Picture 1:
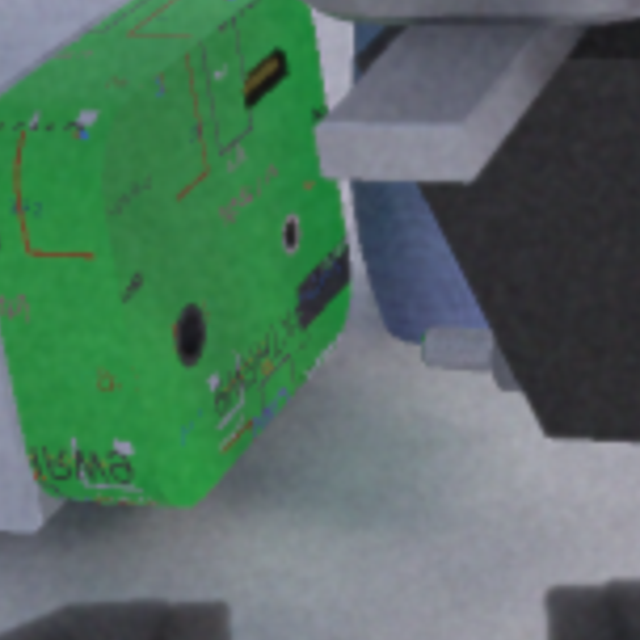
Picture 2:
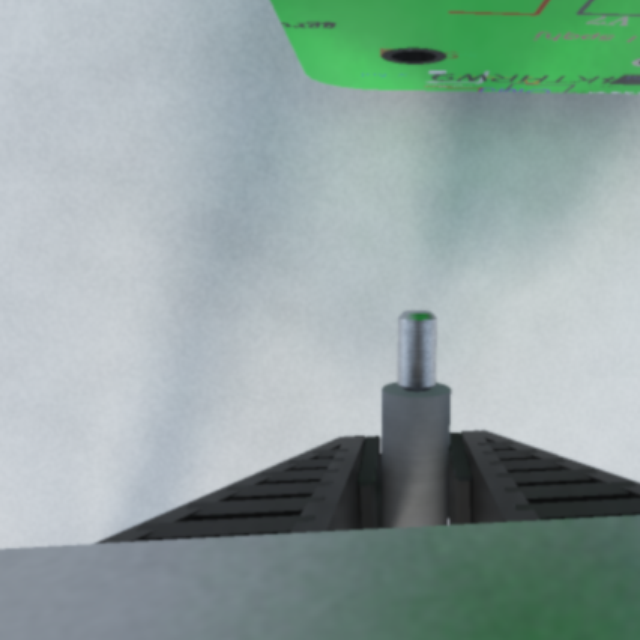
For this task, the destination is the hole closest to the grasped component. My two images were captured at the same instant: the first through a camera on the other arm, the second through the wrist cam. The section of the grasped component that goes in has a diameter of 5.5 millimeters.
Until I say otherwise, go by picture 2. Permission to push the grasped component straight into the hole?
Yes. It's lined up and straight, so push it straight in.
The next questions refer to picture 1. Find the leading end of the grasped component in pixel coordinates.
(426, 346)
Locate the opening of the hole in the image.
(190, 335)
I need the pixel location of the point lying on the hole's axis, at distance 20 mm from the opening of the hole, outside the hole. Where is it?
(329, 342)
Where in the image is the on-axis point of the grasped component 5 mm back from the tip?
(462, 349)
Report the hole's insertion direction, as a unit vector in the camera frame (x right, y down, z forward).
[-0.94, -0.03, 0.34]
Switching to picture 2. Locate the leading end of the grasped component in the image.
(417, 311)
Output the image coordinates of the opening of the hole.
(414, 56)
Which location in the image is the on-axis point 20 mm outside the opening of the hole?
(416, 212)
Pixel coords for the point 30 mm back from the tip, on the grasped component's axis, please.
(414, 514)
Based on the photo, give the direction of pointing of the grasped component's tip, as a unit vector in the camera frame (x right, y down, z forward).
[0.02, -0.98, -0.18]
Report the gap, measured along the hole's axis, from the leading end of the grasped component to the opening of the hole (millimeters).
33 mm
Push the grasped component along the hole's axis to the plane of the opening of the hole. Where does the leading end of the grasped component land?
(414, 56)
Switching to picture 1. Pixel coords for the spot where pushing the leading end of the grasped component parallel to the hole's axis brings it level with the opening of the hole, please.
(190, 334)
